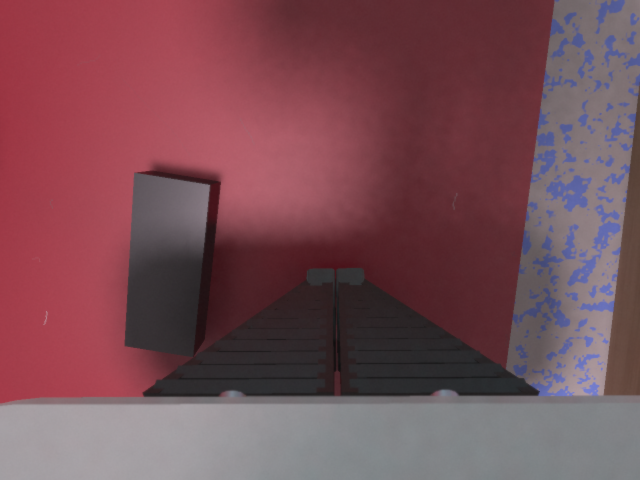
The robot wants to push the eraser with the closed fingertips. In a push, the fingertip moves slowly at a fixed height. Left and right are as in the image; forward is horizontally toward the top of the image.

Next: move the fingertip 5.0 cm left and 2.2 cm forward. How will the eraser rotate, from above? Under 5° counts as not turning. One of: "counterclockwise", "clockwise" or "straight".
counterclockwise

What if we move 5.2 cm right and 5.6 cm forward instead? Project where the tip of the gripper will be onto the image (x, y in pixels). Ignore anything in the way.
[534, 84]

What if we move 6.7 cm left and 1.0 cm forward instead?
[111, 250]

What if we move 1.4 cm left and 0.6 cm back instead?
[290, 302]
